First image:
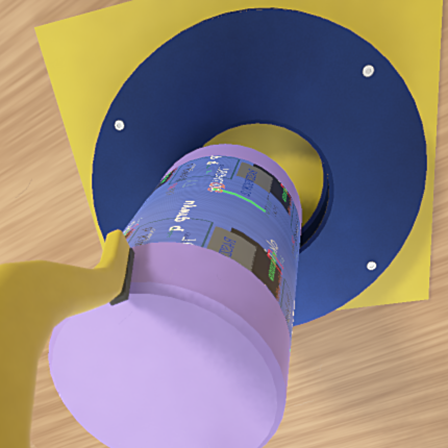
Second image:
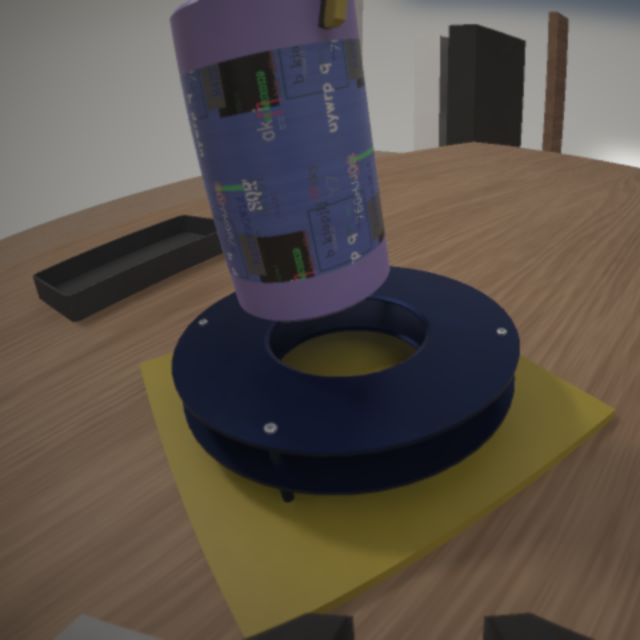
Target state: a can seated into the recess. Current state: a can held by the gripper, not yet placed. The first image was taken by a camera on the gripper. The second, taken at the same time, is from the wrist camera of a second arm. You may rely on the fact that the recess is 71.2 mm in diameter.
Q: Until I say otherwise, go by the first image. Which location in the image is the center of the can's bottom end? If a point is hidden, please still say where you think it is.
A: (226, 216)
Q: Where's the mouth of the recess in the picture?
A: (253, 200)
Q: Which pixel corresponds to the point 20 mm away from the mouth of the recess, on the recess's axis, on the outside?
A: (254, 215)
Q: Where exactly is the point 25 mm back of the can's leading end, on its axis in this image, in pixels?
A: (216, 241)
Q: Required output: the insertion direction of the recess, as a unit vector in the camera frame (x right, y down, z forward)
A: [0.13, -0.53, 0.84]
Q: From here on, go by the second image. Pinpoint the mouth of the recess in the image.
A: (347, 329)
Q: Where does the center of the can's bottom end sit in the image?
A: (313, 281)
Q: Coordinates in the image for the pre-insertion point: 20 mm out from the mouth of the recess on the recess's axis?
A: (344, 288)
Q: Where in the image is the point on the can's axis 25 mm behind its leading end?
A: (301, 226)
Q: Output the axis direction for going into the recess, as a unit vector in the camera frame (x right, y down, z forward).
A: [-0.01, 0.88, 0.47]
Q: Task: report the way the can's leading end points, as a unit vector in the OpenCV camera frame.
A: [0.10, 0.83, 0.55]
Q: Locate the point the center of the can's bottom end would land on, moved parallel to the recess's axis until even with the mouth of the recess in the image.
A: (319, 333)
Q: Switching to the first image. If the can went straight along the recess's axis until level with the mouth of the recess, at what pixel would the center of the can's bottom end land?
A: (226, 197)
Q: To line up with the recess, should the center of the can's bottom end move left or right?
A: right
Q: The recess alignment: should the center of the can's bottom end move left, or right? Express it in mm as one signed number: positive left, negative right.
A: -12.6
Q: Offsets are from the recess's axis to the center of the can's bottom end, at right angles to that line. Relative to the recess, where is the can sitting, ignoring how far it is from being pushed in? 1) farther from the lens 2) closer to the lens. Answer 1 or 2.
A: 2
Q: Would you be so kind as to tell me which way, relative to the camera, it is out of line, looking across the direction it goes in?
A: Toward the camera
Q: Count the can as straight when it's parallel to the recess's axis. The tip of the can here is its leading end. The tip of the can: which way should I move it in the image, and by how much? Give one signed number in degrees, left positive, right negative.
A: 8°
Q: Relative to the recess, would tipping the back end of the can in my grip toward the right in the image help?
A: Yes
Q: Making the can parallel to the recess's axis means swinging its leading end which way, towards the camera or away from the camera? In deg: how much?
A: 1 deg away
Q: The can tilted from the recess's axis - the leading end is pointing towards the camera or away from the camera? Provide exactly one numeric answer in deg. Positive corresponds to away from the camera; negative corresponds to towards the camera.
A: -1
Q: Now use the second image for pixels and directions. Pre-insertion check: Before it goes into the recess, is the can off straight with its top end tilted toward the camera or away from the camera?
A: Its top end is tilted 4° toward the camera.
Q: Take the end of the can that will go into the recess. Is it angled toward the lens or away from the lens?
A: Away from the lens
